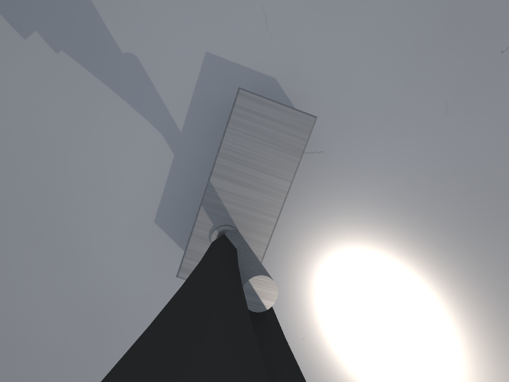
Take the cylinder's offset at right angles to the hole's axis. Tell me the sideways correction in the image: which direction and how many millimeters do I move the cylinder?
Left, 3 mm
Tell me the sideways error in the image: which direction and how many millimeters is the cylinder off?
Right, 3 mm
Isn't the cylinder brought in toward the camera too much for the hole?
Yes
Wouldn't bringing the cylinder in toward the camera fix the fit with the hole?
No
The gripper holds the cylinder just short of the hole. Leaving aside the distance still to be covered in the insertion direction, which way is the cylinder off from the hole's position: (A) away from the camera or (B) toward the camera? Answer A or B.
B
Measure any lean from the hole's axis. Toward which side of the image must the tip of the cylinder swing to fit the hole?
Right
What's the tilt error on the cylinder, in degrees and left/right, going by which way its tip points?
8° left
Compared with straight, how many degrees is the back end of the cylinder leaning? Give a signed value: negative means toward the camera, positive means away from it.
-9°
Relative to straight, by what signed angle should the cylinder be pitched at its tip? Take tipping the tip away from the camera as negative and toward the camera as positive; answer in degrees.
+9°
